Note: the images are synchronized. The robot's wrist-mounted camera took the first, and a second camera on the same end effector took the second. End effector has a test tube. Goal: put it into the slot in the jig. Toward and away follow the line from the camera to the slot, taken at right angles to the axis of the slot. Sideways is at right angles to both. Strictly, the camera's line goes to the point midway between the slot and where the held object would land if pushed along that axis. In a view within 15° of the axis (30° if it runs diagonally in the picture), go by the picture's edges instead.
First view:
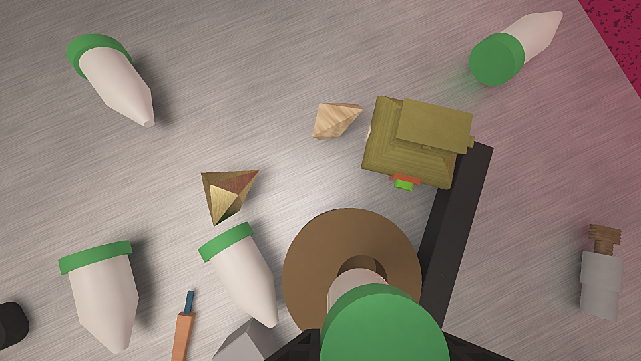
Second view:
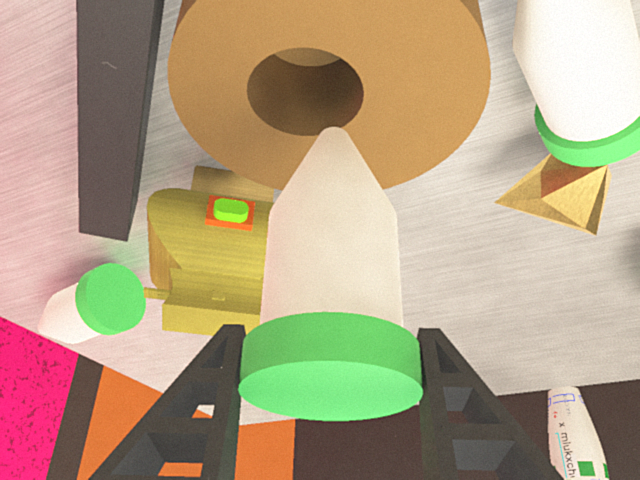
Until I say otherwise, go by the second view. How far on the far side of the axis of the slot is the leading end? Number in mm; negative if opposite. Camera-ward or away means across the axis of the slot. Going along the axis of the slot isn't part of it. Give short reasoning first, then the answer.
The second view: leading end at [334, 137], slot at [305, 95]
The first view: leading end at [351, 283], slot at [361, 281]
Let g be the gap along the axis, d the offset away from the second view's camera, and s the offset to the right in the second view
s ≈ 7.7 mm
In the second view it looks 9.7 mm out along the axis: 0.68 g + 0.73 d - 0.03 s = 9.7
In the first view it looks -1.6 mm out along the axis: 0.32 g - 0.8 d - 0.51 s = -1.6
Solving: g = 12.4 mm, d = 2.1 mm
So: +2.1
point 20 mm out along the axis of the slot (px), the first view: [368, 293]
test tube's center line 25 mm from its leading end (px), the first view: [359, 301]
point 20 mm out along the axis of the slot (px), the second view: [302, 153]
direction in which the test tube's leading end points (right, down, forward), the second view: [0.02, -0.84, 0.54]
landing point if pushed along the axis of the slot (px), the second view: [334, 102]
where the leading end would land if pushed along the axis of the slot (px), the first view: [349, 277]
